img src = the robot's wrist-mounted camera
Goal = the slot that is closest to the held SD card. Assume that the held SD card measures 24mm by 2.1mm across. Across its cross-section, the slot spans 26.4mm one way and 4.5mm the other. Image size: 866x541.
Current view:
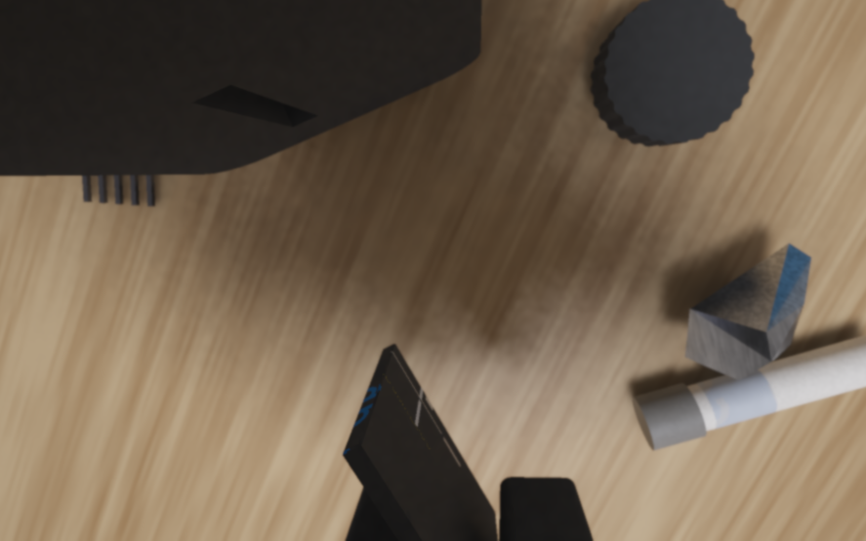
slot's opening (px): (268,110)
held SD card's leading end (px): (373,386)
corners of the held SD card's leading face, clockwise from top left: (382,348), (394,342), (360,444), (341,453)
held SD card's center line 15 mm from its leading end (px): (433,484)
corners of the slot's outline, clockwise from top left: (191,102), (230,84), (318,115), (292,127)
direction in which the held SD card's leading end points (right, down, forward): [-0.47, -0.87, -0.18]
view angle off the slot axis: 75°
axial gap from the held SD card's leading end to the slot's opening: 35.9 mm
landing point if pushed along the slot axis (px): (238,97)
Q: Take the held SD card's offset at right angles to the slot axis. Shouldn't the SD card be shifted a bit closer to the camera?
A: No
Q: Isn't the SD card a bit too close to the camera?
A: Yes
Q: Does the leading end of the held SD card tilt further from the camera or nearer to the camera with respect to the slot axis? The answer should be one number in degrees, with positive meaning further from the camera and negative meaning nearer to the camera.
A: -1
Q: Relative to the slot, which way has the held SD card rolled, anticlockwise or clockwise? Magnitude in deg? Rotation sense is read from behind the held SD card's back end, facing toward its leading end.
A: clockwise, 1°
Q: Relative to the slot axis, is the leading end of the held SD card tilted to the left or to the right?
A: left
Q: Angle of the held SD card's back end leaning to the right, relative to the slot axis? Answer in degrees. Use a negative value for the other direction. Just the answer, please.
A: 6
